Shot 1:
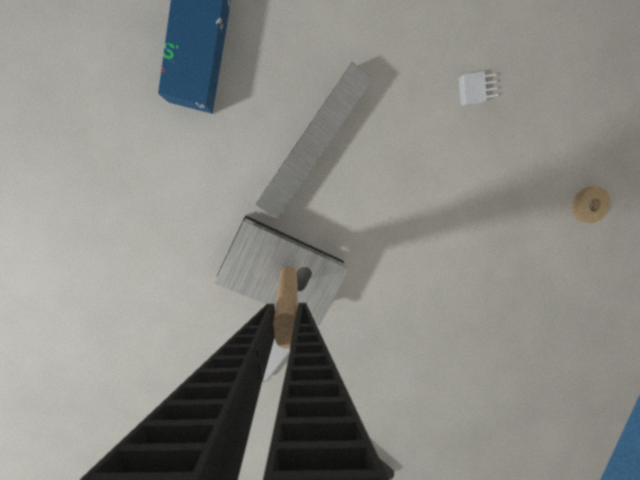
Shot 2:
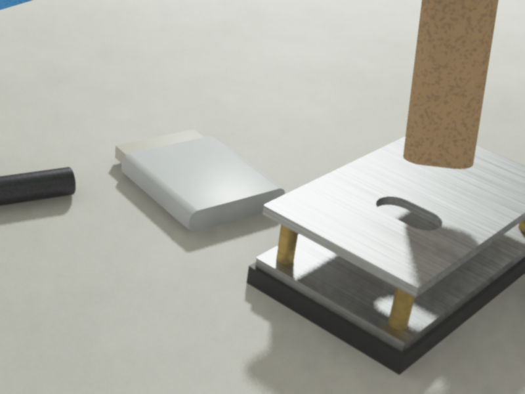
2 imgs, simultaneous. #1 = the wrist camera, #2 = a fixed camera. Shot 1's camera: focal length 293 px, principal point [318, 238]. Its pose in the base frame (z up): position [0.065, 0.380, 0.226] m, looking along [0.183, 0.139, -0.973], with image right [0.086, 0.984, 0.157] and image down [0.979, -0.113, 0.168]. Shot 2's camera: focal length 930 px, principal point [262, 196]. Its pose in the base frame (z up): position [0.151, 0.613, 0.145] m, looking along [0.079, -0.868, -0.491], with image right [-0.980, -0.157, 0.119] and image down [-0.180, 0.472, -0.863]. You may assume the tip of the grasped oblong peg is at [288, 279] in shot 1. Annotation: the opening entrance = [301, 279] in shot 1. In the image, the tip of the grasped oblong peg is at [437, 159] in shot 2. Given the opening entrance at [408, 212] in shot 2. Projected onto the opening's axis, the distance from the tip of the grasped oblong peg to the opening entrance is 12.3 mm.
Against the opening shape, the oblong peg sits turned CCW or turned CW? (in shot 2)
CCW

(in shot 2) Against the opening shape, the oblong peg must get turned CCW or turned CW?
CW

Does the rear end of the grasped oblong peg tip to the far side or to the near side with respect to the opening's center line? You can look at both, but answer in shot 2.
Far side

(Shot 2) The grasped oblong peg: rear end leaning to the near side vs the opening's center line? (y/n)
No

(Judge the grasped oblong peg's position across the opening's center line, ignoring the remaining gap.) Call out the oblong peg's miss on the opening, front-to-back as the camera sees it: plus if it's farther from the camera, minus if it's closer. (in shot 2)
+9.9 mm

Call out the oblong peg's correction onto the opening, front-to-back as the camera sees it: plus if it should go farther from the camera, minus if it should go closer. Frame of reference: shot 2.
-9.9 mm

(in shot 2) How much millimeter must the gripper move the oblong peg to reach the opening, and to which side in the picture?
4.3 mm to the left

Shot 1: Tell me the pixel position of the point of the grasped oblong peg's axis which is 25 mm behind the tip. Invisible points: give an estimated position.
[287, 296]

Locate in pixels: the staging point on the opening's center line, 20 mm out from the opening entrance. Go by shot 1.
[304, 288]

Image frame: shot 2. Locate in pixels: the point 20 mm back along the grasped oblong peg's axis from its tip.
[447, 88]

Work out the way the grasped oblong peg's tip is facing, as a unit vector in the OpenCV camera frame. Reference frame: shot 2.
[-0.05, 0.91, 0.40]

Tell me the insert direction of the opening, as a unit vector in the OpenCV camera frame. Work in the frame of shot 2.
[-0.12, 0.86, 0.49]

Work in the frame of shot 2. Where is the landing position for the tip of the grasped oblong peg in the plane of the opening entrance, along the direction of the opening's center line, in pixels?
[428, 199]

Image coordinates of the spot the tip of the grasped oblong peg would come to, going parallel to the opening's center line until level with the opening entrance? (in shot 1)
[287, 273]

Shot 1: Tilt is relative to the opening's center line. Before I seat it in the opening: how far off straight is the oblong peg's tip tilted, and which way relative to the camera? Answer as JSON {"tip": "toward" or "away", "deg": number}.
{"tip": "toward", "deg": 3.9}

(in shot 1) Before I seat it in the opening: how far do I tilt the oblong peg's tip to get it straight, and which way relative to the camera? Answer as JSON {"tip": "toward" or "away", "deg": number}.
{"tip": "away", "deg": 3.9}
